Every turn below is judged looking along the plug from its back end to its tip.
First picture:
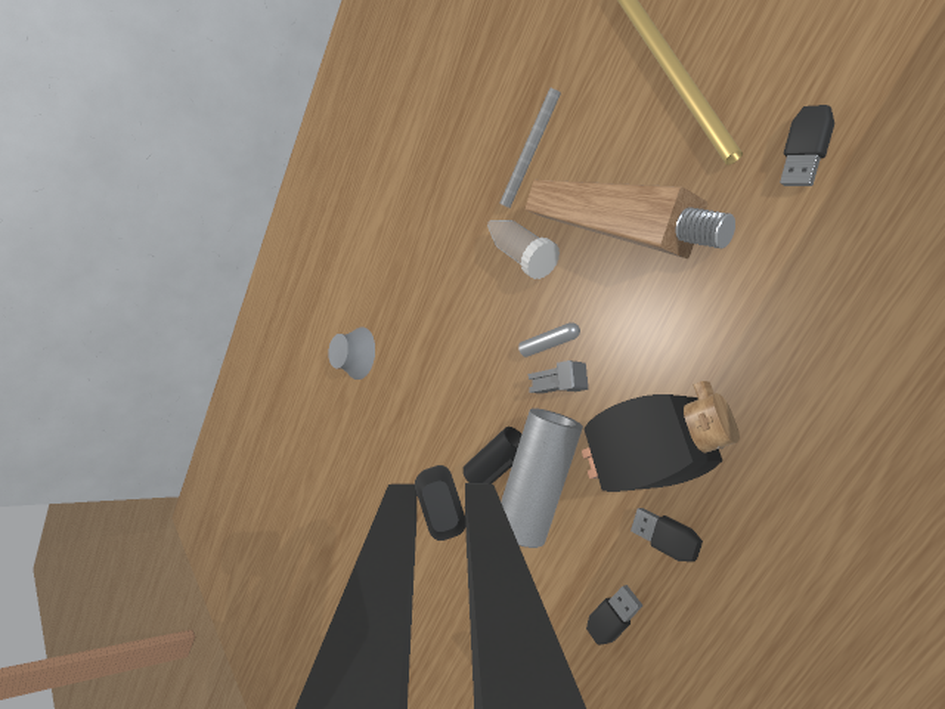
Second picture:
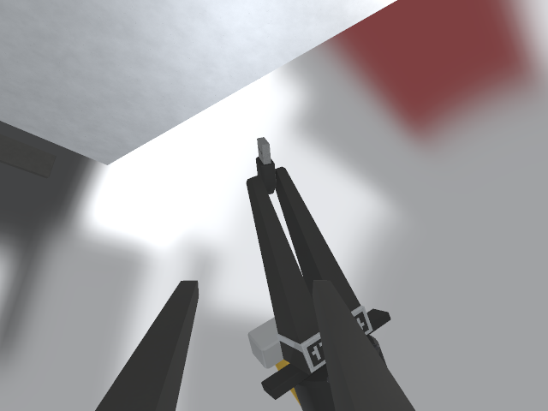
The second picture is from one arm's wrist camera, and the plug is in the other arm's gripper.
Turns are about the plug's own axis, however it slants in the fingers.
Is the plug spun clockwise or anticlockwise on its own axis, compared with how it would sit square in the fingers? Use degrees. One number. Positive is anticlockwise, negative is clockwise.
18.4

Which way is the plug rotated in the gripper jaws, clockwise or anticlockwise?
Anticlockwise
